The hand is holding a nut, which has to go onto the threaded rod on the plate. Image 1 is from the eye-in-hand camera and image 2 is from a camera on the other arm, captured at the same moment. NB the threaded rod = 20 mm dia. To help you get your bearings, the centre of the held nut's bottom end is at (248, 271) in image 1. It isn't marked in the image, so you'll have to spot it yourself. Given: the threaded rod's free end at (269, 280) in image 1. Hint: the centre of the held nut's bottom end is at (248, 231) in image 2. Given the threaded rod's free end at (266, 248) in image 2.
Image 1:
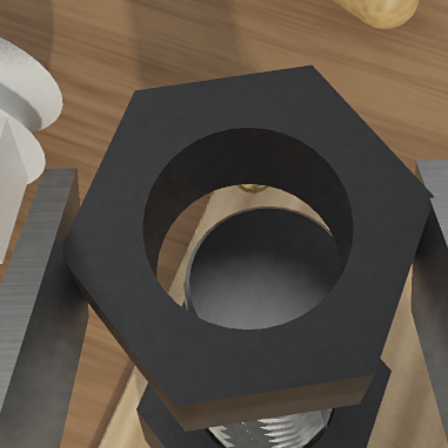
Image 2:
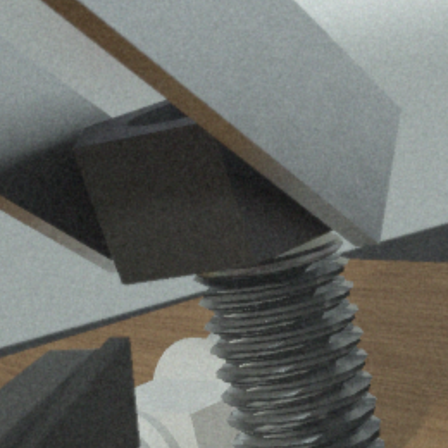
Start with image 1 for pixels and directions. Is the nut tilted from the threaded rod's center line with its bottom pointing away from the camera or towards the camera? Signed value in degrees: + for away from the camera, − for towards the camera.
+7.5

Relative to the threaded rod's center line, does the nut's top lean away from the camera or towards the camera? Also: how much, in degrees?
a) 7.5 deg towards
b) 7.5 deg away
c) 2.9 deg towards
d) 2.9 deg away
a
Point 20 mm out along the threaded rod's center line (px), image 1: (273, 201)
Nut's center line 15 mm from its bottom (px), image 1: (248, 230)
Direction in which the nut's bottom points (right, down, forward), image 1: [0.02, 0.41, 0.91]
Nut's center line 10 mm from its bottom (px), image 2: (224, 156)
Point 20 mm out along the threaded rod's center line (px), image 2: (232, 90)
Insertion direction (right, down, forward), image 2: [0.18, 0.95, 0.25]
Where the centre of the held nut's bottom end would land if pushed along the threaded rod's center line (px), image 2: (253, 250)
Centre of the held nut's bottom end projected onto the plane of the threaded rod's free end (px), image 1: (248, 279)

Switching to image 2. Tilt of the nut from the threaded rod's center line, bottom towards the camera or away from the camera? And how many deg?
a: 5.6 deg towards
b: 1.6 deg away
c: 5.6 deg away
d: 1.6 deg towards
c

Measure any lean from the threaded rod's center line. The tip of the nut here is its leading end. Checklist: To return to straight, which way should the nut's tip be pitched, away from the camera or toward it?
The tip should be pitched 5.6° toward the camera.
